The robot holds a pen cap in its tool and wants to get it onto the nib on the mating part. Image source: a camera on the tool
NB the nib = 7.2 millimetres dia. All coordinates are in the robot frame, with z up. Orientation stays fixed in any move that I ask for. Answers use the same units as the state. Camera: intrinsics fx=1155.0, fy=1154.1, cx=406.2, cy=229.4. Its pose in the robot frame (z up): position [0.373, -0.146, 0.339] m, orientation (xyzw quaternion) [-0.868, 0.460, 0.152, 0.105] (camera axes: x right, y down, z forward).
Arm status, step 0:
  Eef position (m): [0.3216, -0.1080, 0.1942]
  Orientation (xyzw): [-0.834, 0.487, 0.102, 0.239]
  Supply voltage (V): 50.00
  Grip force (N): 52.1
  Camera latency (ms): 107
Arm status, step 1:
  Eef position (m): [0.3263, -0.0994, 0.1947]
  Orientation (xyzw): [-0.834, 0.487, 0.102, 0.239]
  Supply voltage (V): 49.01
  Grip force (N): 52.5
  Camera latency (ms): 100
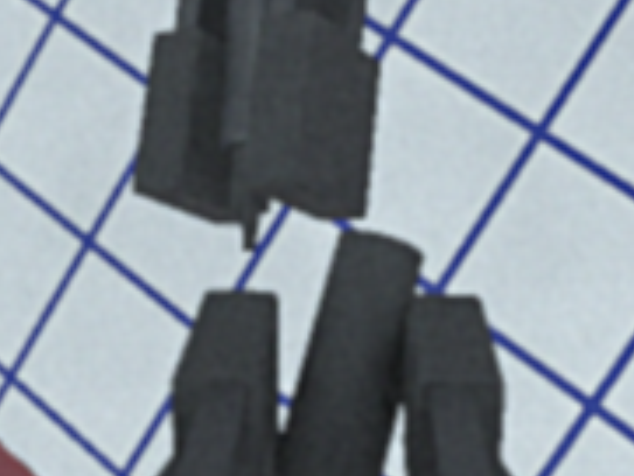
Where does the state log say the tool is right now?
[0.3263, -0.0994, 0.1947]
